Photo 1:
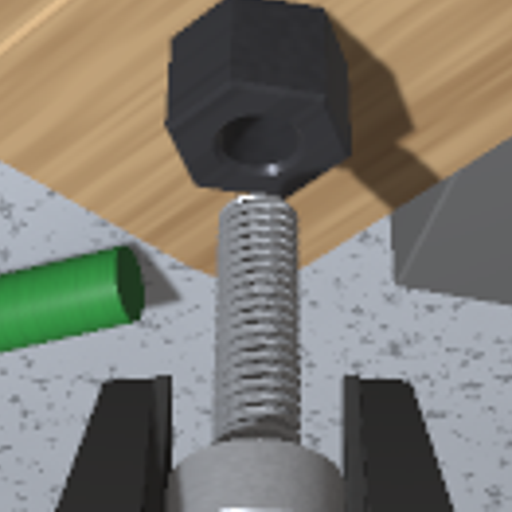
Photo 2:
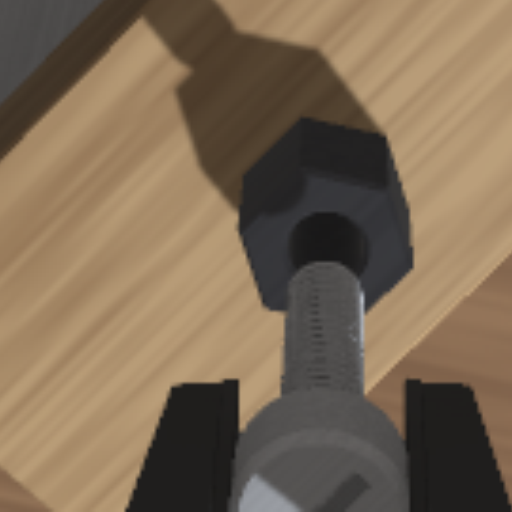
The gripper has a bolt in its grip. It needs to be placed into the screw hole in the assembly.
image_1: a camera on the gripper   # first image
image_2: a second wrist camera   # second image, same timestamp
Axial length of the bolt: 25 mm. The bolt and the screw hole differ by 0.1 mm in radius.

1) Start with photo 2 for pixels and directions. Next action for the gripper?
It's lined up and straight, so guide it straight in.
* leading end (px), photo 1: [258, 216]
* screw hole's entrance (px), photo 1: [259, 145]
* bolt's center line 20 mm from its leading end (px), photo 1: [256, 491]
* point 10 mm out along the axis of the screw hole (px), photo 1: [257, 262]
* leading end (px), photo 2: [325, 294]
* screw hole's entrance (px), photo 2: [325, 250]
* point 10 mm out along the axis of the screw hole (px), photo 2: [324, 323]
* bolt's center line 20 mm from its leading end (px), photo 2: [320, 470]
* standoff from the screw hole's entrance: 6 mm
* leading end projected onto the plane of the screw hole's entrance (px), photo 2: [325, 250]
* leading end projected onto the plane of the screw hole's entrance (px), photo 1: [259, 145]
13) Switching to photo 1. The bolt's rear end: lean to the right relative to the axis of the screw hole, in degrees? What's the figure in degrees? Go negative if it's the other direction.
0.2
